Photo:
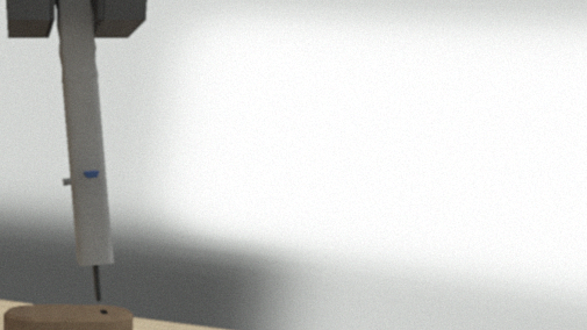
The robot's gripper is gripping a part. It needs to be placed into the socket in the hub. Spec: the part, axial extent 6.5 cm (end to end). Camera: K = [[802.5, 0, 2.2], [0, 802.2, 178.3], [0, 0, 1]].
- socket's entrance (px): x=103, y=311
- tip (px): x=98, y=299
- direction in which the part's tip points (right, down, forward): [0.09, 1.00, 0.03]
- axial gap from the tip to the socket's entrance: 1.8 mm
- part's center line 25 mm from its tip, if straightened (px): x=99, y=164
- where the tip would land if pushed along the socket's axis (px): x=98, y=309

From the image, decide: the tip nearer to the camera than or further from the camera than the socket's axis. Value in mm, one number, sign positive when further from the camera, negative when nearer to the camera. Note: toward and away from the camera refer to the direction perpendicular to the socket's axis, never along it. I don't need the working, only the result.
+2.5

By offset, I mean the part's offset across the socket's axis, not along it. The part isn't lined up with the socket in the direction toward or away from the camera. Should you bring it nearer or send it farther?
Nearer

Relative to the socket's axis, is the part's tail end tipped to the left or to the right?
left

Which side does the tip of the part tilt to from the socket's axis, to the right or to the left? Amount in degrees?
right, 5°

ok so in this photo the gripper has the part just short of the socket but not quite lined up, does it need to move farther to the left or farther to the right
farther to the right

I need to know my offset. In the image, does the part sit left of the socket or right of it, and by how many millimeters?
Left of it, 1.0 mm
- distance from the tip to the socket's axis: 2.7 mm
